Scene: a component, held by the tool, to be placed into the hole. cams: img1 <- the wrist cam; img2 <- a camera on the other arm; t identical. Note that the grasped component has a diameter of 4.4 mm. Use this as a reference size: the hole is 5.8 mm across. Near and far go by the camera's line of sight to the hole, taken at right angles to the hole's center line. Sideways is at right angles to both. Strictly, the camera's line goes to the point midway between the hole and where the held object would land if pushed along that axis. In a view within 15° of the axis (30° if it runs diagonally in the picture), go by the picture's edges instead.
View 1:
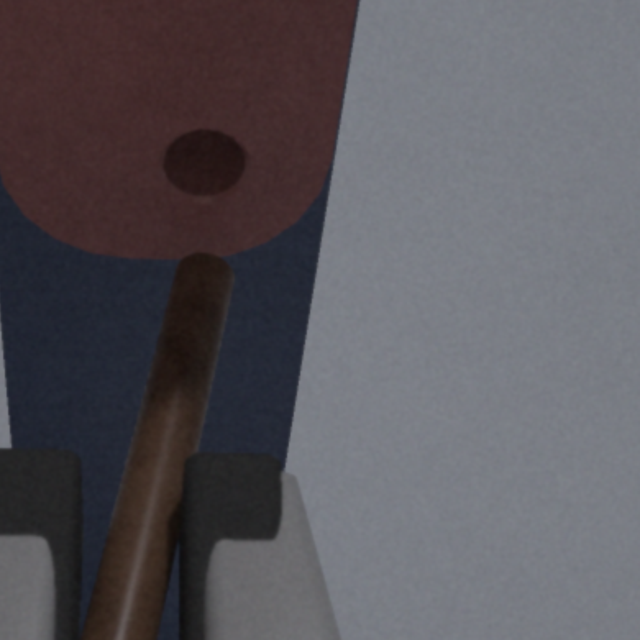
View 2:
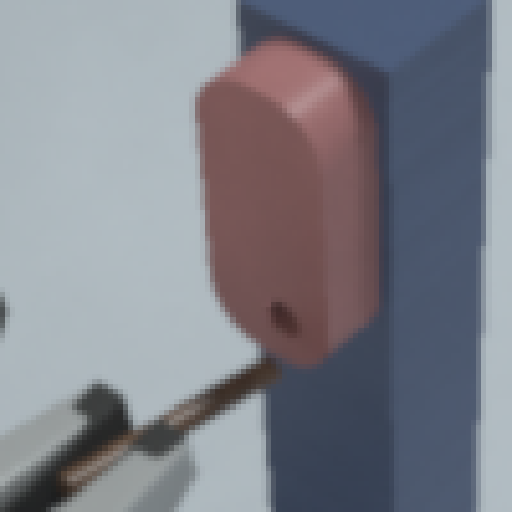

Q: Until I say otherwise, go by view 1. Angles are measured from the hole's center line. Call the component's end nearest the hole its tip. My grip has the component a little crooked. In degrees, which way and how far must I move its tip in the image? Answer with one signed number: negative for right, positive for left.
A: 10°
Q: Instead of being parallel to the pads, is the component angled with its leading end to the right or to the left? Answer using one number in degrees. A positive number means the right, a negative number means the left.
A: 10
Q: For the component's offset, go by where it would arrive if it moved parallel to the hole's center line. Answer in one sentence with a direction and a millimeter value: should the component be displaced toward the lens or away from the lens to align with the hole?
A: It should be displaced 7 mm toward the lens.
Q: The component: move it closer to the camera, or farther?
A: Closer
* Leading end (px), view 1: (204, 276)
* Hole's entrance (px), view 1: (204, 166)
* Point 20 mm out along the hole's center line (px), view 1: (210, 375)
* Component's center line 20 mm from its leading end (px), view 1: (156, 481)
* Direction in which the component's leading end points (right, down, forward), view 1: [0.19, -0.75, 0.63]
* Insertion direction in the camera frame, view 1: [0.02, -0.78, 0.62]
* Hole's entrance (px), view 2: (282, 319)
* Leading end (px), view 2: (272, 367)
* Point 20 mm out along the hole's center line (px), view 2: (190, 395)
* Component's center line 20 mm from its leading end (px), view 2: (164, 430)
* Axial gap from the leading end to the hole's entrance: 3 mm
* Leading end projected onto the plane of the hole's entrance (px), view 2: (286, 355)
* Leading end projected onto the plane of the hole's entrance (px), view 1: (204, 245)
